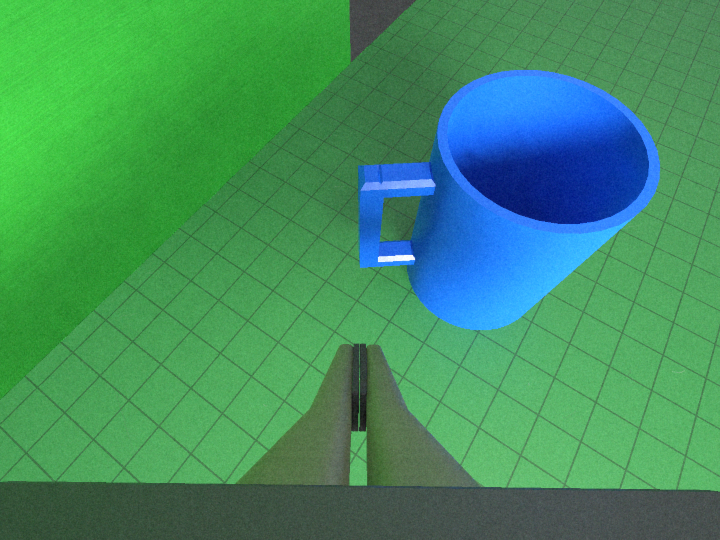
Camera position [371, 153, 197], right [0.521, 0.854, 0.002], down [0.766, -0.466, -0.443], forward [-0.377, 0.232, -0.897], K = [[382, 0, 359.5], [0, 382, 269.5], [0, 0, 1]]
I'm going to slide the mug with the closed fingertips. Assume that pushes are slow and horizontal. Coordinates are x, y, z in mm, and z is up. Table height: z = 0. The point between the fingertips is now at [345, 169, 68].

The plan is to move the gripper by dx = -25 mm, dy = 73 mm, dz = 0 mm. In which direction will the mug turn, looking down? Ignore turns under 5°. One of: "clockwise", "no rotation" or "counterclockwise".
no rotation

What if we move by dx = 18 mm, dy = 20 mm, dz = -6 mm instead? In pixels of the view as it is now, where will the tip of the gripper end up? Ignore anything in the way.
[435, 380]

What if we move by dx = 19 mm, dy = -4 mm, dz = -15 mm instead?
[378, 422]

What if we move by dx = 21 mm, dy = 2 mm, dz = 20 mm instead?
[405, 405]

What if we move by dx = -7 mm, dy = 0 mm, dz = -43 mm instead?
[351, 369]

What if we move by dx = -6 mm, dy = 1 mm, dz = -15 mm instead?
[354, 354]

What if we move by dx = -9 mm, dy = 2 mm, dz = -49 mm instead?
[352, 366]

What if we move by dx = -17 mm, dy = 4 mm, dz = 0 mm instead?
[344, 314]

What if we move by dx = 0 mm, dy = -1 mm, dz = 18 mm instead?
[357, 347]
